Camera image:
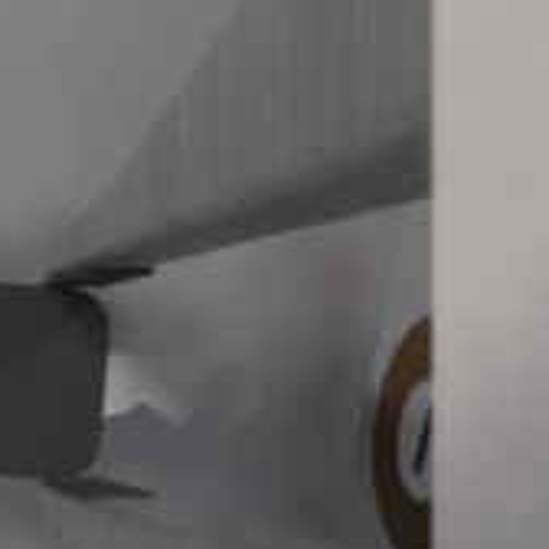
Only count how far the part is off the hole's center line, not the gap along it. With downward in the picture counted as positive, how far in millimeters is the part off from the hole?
-3 mm
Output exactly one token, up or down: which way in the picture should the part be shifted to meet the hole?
down
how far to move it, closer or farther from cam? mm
closer, 4 mm
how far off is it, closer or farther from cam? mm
farther, 4 mm
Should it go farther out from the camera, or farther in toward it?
Farther in toward the camera, 4 mm.
